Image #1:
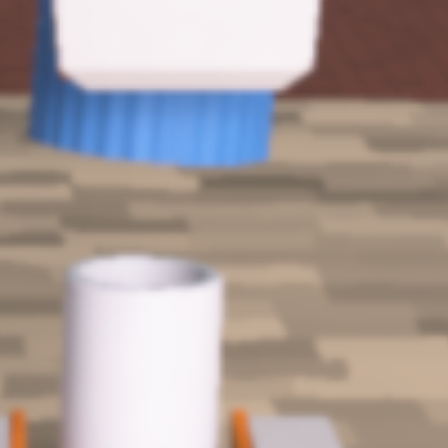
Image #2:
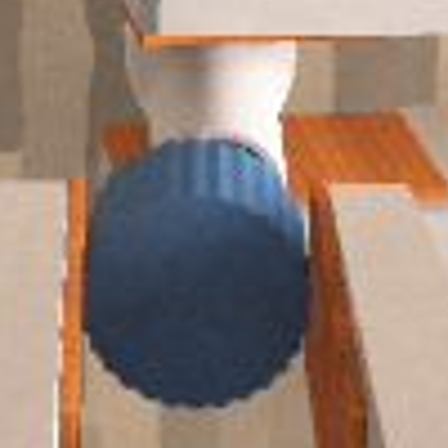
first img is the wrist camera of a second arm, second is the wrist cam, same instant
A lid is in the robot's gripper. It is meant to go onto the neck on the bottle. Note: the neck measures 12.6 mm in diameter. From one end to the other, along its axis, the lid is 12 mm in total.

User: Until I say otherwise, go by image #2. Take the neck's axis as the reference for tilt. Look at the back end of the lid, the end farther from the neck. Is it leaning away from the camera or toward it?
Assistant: Toward it

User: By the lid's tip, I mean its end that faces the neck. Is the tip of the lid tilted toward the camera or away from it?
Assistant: away

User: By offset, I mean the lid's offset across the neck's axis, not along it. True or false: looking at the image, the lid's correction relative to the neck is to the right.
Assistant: True

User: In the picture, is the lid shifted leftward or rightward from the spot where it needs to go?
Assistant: It's shifted leftward.
